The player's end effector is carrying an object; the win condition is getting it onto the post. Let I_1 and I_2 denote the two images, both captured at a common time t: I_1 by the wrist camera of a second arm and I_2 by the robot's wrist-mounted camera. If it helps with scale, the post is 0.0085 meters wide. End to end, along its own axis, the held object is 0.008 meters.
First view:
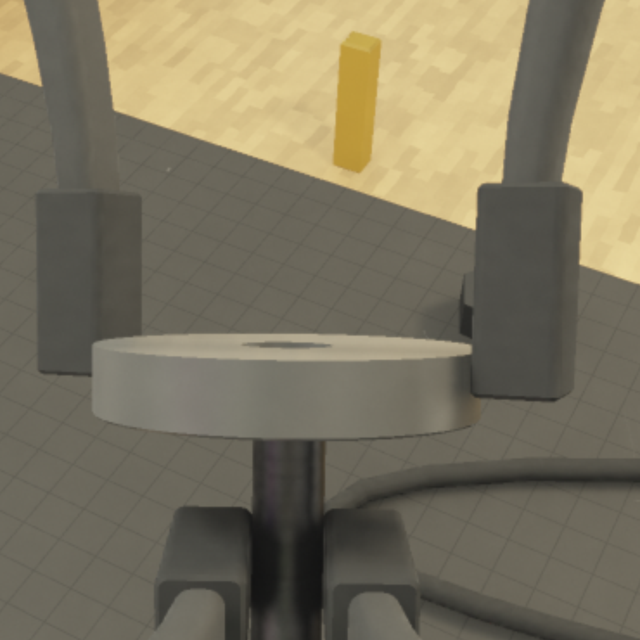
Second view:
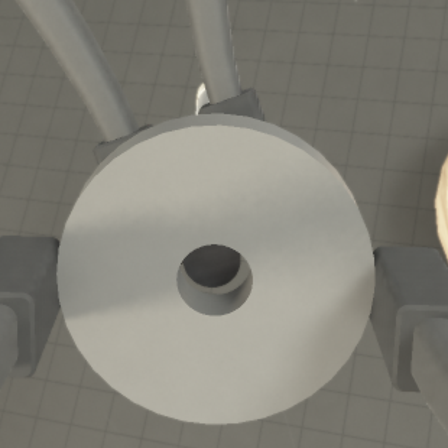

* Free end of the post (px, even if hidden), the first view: [289, 415]
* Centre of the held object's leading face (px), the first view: [285, 413]
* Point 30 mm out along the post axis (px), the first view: [294, 151]
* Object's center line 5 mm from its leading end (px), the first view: [286, 370]
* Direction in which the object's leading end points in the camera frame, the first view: [-0.01, 0.99, 0.12]
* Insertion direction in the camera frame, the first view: [-0.01, 0.99, 0.12]
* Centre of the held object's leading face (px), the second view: [215, 260]
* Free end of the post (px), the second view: [211, 260]
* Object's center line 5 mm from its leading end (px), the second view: [214, 272]
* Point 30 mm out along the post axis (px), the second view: [208, 348]
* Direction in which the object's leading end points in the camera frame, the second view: [0.05, -0.25, 0.97]
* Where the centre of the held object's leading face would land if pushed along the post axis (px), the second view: [215, 260]
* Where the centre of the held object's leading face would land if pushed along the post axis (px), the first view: [285, 415]
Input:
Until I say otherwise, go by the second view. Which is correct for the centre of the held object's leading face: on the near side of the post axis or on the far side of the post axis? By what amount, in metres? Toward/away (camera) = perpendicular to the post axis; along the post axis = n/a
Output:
Near side, 0.0001 m
